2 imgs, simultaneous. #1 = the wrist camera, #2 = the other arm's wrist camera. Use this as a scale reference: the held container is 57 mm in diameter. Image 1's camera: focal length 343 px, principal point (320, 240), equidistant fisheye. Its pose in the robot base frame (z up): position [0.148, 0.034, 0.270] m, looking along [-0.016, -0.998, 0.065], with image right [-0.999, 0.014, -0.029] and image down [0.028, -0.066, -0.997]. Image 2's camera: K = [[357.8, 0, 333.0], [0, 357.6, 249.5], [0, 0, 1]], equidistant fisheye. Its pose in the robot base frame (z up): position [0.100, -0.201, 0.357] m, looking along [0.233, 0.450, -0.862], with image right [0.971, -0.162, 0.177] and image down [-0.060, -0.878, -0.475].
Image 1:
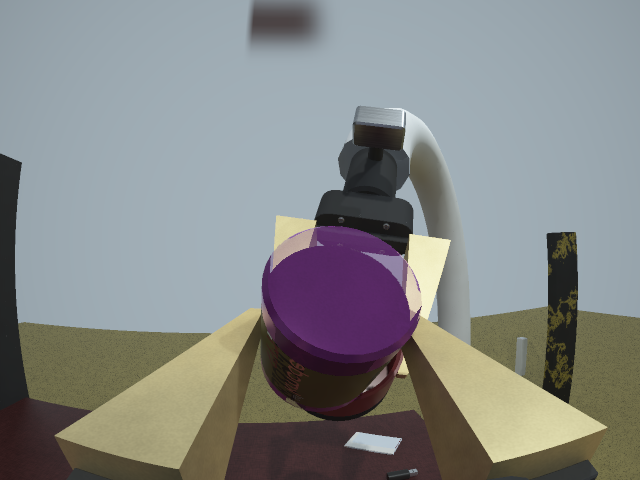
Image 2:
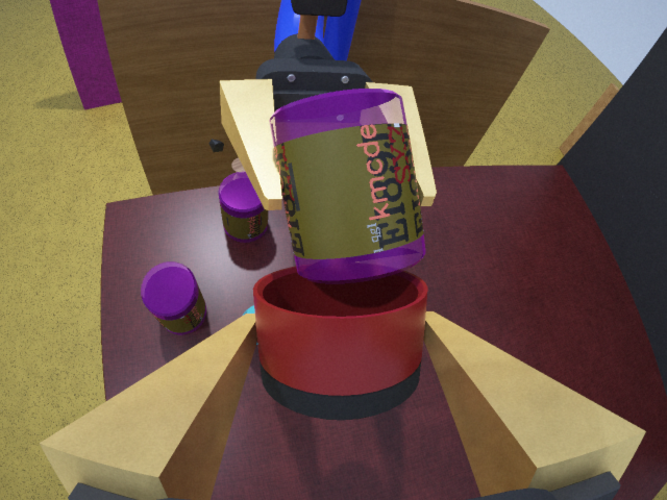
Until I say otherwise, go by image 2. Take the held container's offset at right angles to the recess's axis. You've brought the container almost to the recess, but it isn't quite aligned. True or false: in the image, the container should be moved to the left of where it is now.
True

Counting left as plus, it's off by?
-9.0 mm

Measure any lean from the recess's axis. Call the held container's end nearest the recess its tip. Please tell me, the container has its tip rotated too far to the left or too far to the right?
Too far to the right.

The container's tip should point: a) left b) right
a

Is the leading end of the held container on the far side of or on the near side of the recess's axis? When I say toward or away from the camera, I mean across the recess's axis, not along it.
far side
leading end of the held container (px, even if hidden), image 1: (317, 359)
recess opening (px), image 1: (340, 340)
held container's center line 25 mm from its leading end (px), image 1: (325, 338)
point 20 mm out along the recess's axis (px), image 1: (342, 322)
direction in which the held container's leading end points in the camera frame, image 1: [-0.15, 0.66, 0.74]
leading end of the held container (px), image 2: (361, 263)
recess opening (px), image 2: (340, 283)
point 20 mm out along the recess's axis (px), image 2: (340, 234)
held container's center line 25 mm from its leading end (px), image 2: (352, 207)
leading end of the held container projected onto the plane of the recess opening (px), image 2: (361, 272)
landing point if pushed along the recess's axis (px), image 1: (317, 362)

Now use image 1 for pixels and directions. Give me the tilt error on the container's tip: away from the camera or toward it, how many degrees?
Away from the camera, 2°

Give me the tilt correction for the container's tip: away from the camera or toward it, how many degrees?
Toward the camera, 2°
